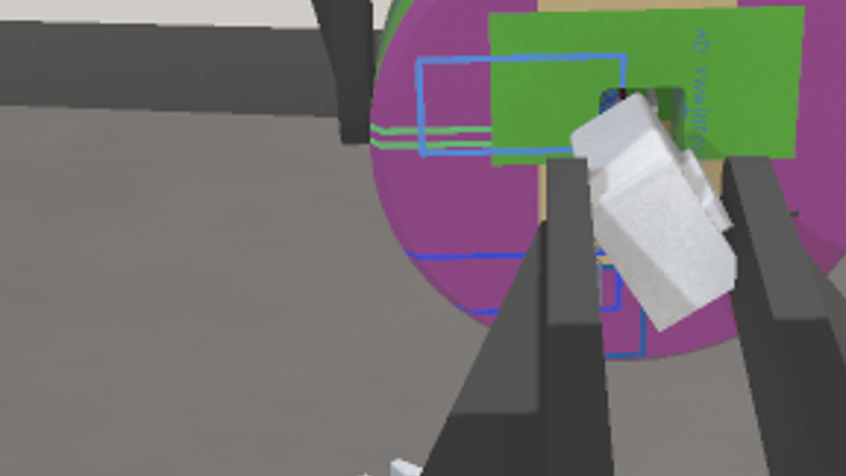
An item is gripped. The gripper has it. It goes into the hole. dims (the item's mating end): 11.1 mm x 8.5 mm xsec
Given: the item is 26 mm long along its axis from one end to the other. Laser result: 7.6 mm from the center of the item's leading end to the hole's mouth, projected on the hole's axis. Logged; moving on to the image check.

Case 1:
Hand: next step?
Swing the item's rear end 2.4° to the left and 8.6° away from the viewer, pivoting on its tip. Roll it 31.9° clockwise, as seen from its rear end. Move the item 1.4 mm to the right and 2.0 mm away from the viewer. Then push it straight in.

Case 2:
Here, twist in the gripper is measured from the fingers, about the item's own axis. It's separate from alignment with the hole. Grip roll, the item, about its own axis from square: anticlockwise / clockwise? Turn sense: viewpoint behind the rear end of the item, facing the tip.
anticlockwise

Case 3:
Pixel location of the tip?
[632, 156]

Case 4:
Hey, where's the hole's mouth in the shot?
[641, 137]

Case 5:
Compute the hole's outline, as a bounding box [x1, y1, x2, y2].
[598, 86, 686, 187]

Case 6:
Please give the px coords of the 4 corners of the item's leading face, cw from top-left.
[566, 134], [639, 89], [697, 177], [625, 221]

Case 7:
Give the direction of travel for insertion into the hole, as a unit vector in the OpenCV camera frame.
[0.00, -0.42, 0.91]

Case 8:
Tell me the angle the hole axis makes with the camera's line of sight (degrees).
26.4

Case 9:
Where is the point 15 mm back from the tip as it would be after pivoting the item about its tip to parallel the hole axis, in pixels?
[649, 229]

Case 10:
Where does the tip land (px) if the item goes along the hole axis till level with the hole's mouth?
[624, 123]
